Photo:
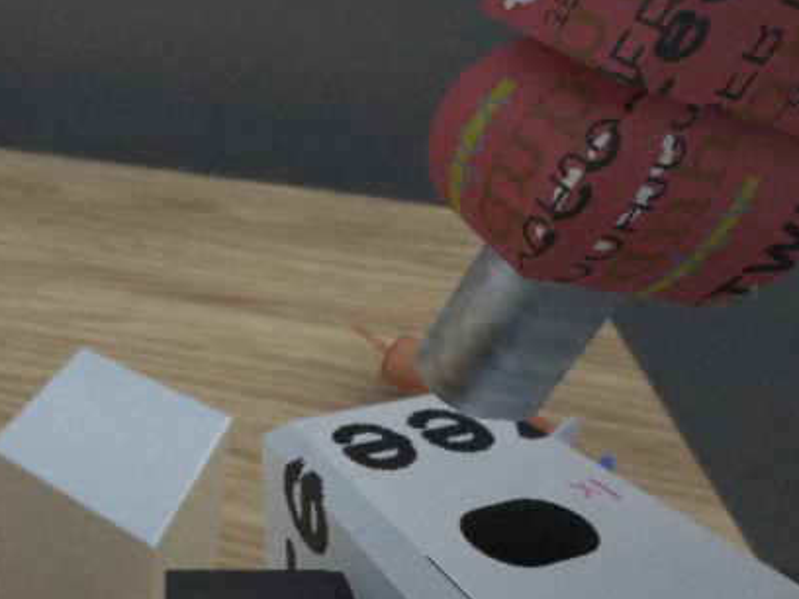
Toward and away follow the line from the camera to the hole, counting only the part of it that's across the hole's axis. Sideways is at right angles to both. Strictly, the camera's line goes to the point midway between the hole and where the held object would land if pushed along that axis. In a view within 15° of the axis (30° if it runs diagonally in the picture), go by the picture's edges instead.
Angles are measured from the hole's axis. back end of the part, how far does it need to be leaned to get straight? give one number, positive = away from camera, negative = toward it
+8°
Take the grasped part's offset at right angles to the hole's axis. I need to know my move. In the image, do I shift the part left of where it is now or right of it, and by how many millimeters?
Right of it, 3.3 mm
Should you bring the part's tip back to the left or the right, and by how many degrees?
The right, 28°
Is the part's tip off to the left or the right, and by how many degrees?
The left, 28°
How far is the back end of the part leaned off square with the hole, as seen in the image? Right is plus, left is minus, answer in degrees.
28°
